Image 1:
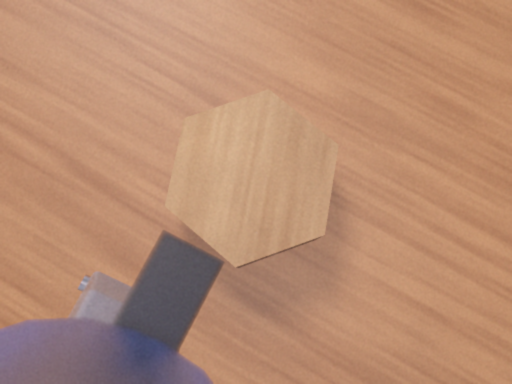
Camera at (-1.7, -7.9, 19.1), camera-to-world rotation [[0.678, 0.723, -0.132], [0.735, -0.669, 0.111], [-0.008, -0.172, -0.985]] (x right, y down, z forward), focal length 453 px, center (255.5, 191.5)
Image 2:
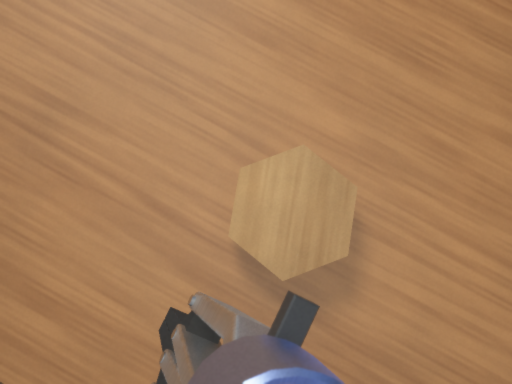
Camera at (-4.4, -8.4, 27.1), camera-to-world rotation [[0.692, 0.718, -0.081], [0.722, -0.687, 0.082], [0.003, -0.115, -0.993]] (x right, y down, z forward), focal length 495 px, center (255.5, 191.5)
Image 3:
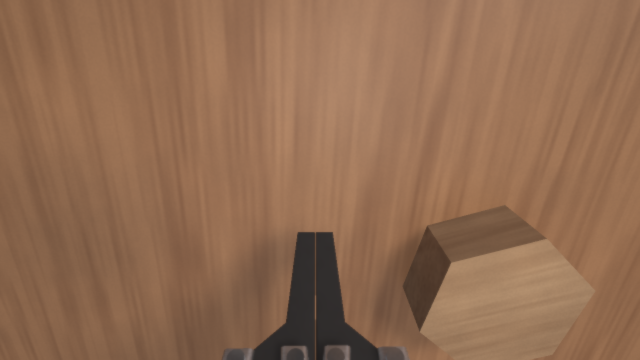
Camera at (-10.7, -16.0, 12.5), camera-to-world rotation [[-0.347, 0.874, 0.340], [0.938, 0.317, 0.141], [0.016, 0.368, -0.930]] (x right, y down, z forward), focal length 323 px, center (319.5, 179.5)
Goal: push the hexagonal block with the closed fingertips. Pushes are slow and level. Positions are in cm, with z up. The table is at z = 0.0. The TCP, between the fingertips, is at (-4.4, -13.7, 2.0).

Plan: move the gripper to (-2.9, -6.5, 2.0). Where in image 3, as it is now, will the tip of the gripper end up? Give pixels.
(462, 321)

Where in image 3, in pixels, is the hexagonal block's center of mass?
(488, 288)

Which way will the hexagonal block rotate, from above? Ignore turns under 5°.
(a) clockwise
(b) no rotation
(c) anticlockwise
c
